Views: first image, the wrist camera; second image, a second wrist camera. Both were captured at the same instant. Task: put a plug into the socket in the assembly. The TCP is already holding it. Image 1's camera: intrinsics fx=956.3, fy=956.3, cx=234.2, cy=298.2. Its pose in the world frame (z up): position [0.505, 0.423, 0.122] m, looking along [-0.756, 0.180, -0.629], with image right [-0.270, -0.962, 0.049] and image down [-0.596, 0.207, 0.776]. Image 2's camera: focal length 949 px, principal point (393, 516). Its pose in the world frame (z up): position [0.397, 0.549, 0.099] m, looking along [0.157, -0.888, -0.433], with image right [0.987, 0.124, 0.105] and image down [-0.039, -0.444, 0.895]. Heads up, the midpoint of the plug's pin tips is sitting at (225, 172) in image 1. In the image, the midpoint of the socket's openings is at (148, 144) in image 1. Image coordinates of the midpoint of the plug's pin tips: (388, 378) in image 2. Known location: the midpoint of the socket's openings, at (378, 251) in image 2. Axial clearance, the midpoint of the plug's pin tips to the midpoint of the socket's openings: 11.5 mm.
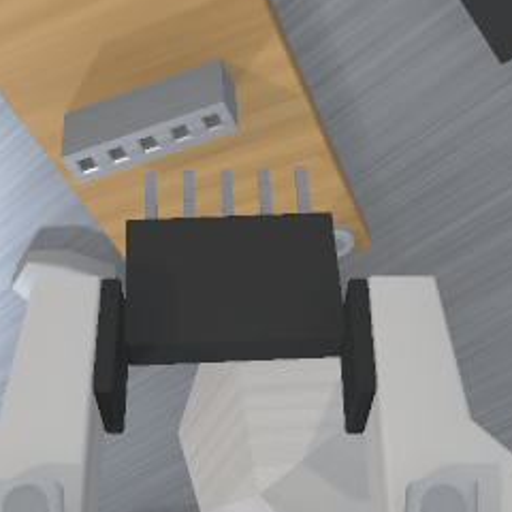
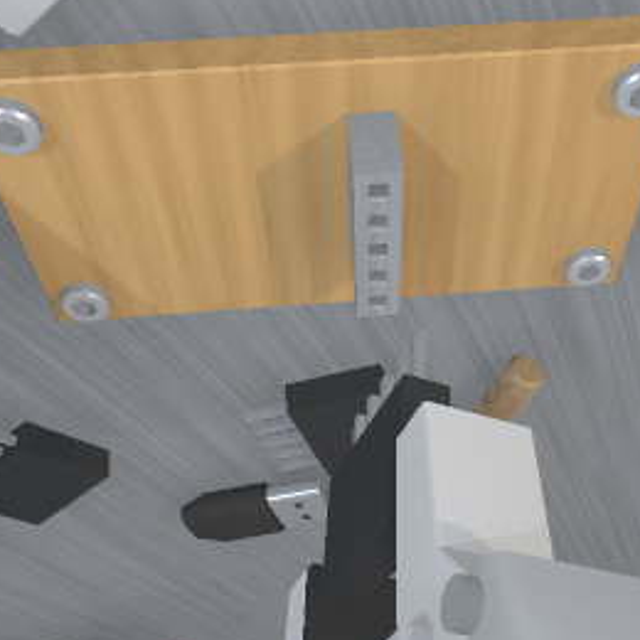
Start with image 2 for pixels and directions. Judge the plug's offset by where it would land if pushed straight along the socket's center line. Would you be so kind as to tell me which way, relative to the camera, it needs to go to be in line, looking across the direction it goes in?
Toward the camera
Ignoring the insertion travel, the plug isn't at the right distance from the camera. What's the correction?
Bring it closer to the camera.
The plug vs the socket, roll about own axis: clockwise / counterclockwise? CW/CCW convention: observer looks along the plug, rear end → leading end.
clockwise
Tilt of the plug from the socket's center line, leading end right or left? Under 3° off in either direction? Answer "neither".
right
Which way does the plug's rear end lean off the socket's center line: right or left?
left
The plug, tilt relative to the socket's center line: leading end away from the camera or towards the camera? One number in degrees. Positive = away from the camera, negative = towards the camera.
3.8
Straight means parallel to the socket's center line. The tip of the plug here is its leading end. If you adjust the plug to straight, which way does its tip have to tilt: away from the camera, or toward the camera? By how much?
Toward the camera, 3.8 degrees
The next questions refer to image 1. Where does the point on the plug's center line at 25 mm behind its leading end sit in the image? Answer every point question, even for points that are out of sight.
(235, 334)
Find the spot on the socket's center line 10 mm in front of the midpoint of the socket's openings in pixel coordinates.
(148, 192)
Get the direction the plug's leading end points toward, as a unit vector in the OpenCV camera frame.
[-0.05, -0.86, 0.51]
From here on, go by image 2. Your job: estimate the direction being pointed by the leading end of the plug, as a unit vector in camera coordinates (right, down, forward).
[0.03, -0.87, 0.48]
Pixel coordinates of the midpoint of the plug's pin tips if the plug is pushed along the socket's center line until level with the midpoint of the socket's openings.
(379, 309)
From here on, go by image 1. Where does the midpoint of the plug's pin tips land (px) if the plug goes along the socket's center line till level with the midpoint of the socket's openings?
(222, 117)
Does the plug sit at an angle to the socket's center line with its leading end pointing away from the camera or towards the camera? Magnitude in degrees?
towards, 8.5°
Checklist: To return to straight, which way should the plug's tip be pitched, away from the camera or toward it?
The tip should be pitched 8.5° away from the camera.
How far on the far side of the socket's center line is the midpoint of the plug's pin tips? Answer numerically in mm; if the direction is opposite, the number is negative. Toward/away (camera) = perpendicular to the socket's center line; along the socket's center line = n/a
-4.9
